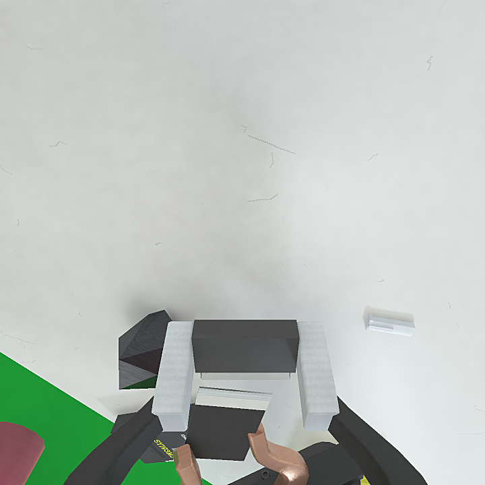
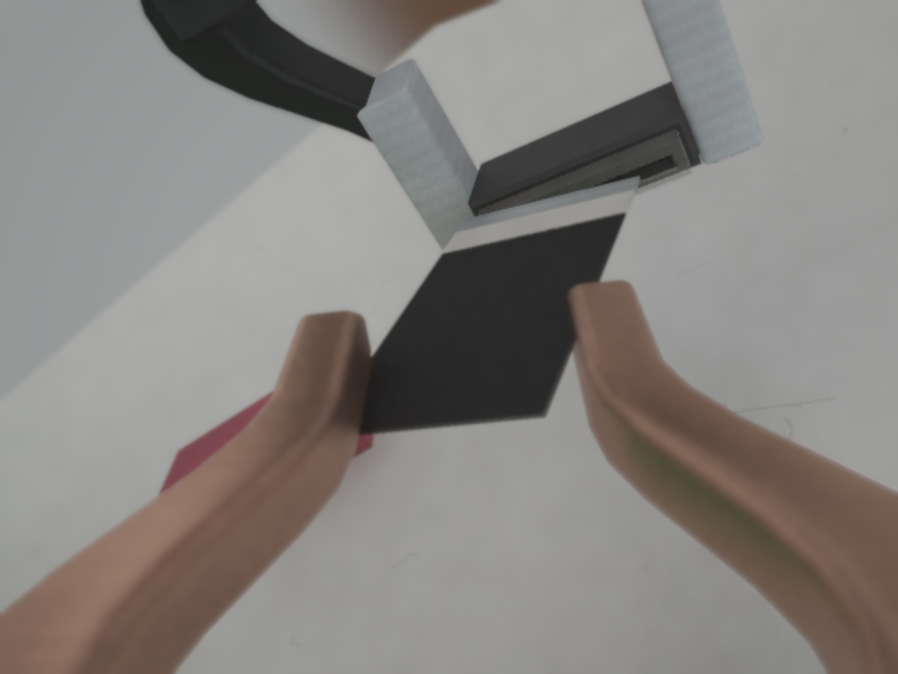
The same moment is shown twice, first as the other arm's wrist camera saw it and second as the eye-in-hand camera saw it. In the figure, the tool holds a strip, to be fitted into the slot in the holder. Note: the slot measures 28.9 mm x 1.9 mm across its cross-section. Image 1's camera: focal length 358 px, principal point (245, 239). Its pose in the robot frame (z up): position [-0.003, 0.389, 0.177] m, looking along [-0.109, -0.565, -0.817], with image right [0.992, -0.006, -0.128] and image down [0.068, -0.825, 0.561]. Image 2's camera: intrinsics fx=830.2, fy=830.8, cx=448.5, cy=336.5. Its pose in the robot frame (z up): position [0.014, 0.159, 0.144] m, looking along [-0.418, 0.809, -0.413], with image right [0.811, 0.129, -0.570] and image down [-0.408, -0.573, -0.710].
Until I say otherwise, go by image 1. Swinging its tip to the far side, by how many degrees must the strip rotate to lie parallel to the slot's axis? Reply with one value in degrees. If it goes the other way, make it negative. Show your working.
Tip at (236, 390)
30 mm back along its center line: (221, 435)
If it were straight, that would be at (237, 436)
The difference has a component of 0.0 px to the near side
At about 2.4 px/mm, that's 0.0 / 2.4 = 0.0 mm
Its tail end leans asin(0.0 / 30) = 0° that way
Answer: 0
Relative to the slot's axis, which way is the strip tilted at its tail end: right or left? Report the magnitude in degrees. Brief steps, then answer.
Tip at (236, 390)
30 mm back along its center line: (221, 435)
If it were straight, that would be at (237, 436)
The difference has a component of 16.2 px left
At about 2.42 px/mm, that's 16.2 / 2.42 = 6.7 mm
Its tail end leans asin(6.7 / 30) = 13° that way, so its tip points right
Answer: left, 13 degrees
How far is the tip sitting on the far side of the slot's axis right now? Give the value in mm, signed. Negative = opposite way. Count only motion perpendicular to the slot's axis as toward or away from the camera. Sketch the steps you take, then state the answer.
Image 1: tip at (236, 390), slot at (245, 373)
Image 2: tip at (547, 201), slot at (579, 199)
Let g be the gap along the axis, d the offset away from image 1's camera, and s the offset to the right in image 1
s ≈ -3.4 mm
In image 1 it looks 6.0 mm out along the axis: 0.61 g - 0.79 d - 0.02 s = 6.0
In image 2 it looks 0.4 mm out along the axis: 0.4 g + 0.83 d - 0.38 s = 0.4
Solving: g = 5.1 mm, d = -3.5 mm
Answer: -3.5
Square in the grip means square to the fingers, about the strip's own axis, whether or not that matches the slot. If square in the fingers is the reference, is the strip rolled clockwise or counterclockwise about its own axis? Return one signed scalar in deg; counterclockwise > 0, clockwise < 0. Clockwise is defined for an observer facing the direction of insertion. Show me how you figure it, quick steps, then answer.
Across its tip, its midline runs from (200, 387) to (271, 393)
Square in the fingers, that would run from (201, 397) to (268, 384)
So it's rolled about 18° counterclockwise
Answer: +18
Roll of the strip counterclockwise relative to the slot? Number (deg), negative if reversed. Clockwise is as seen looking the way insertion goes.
-3
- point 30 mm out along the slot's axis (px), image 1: (245, 420)
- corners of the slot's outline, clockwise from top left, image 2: (490, 228), (671, 155), (676, 167), (495, 239)
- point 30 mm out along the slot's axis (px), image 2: (573, 300)
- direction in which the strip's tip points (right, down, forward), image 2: [0.35, -0.59, 0.73]
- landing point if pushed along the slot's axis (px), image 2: (549, 187)
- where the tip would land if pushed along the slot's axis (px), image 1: (236, 381)
